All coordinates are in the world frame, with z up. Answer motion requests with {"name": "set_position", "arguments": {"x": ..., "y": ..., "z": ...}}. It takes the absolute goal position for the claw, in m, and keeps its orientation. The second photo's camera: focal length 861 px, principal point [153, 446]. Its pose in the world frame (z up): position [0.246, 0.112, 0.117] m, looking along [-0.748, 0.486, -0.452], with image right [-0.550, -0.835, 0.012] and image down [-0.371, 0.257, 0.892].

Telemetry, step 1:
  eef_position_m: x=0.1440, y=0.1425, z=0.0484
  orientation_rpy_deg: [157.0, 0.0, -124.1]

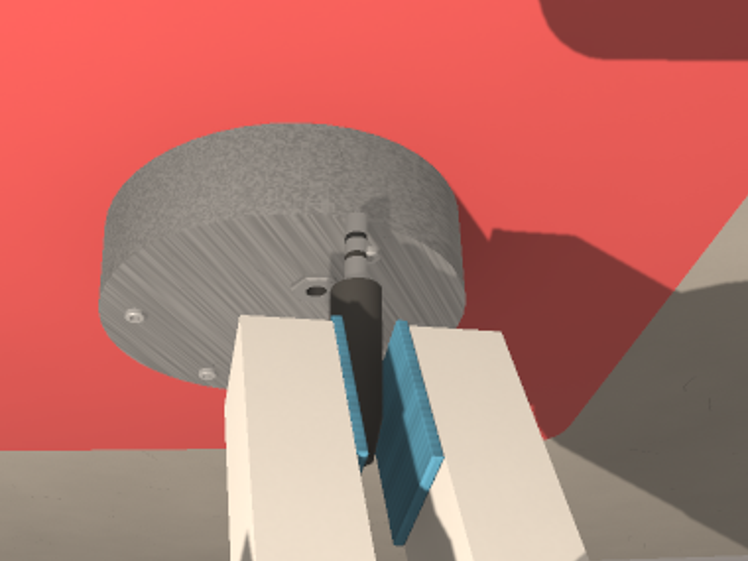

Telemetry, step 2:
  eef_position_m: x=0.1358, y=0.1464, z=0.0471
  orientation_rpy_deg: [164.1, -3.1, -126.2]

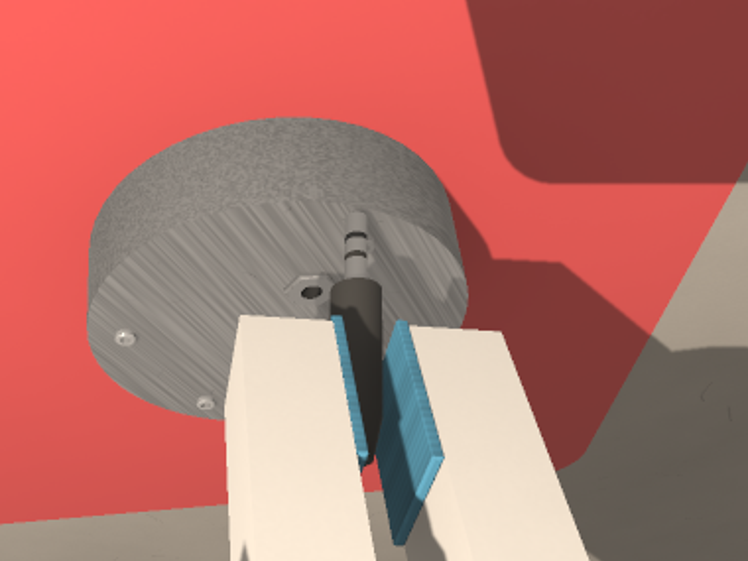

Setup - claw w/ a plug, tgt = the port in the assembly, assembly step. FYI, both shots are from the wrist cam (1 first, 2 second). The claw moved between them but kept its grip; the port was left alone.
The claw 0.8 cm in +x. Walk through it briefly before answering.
Now at x=0.1358, y=0.1464, z=0.0471
Move by x=0.0080, y=0.0000, z=0.0000
x: 0.1358 + 0.0080 = 0.1438
y: 0.1464 + 0.0000 = 0.1464
z: 0.0471 + 0.0000 = 0.0471
Answer: {"name": "set_position", "arguments": {"x": 0.1438, "y": 0.1464, "z": 0.0471}}
